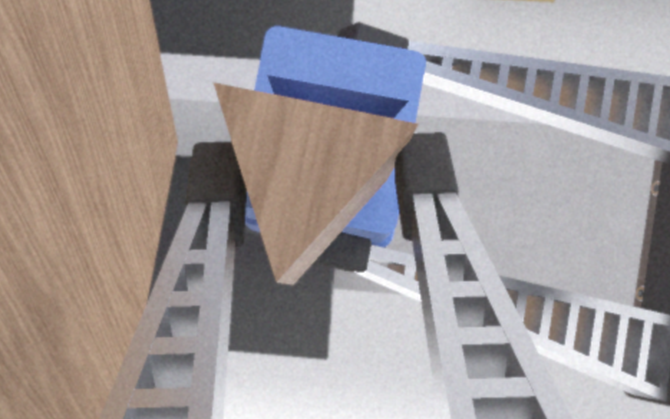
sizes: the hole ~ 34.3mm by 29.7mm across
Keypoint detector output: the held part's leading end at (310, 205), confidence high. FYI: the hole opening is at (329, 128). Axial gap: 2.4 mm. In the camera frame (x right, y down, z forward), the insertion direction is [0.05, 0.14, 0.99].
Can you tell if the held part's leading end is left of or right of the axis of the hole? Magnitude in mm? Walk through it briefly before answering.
Leading end at (310, 205), hole at (329, 128)
Gap along the axis ≈ 2.4 mm
Pushed straight in, it lands at (310, 206)
Its miss has a component of 20.3 px left
Scale that way ≈ 4.27 px/mm
Offset = 20.3 / 4.27 = 4.8 mm
Answer: 4.8 mm left
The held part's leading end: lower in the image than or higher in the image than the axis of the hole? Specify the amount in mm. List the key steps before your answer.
Leading end at (310, 205), hole at (329, 128)
Gap along the axis ≈ 2.4 mm
Pushed straight in, it lands at (310, 206)
Its miss has a component of 78.4 px down in the image
Scale that way ≈ 4.21 px/mm
Offset = 78.4 / 4.21 = 18.6 mm
Answer: 18.6 mm lower
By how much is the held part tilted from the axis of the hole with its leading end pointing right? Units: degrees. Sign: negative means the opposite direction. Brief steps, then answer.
Leading end at (310, 205)
50 mm back along its center line: (305, 180)
If it were straight, that would be at (307, 173)
The difference has a component of 1.6 px left
At about 5.63 px/mm, that's 1.6 / 5.63 = 0.3 mm
Its rear end leans asin(0.3 / 50) = 0° that way
Answer: 0
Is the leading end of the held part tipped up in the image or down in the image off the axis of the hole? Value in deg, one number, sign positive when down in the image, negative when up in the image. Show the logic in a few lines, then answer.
Leading end at (310, 205)
50 mm back along its center line: (305, 180)
If it were straight, that would be at (307, 173)
The difference has a component of 7.0 px down in the image
At about 5.57 px/mm, that's 7.0 / 5.57 = 1.3 mm
Its rear end leans asin(1.3 / 50) = 1° that way, so its leading end points up in the image
Answer: -1
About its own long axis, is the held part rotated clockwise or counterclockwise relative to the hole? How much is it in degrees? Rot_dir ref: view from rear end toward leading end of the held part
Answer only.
1° clockwise
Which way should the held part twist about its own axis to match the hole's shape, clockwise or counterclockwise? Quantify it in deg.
1° counterclockwise
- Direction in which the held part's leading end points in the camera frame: [0.05, 0.12, 0.99]
